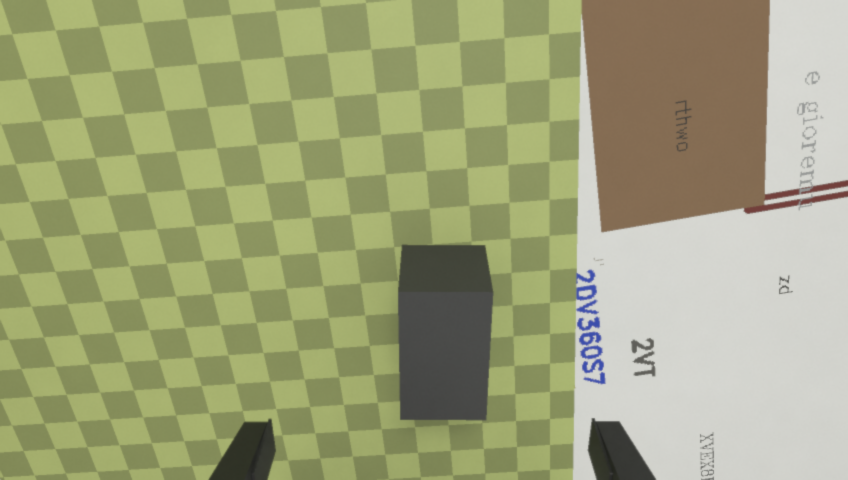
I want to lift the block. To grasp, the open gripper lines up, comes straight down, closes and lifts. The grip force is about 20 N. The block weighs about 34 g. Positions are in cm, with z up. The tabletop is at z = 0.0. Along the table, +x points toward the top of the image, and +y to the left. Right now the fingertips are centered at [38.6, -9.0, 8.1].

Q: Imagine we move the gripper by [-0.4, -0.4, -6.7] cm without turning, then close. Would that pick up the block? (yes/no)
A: yes
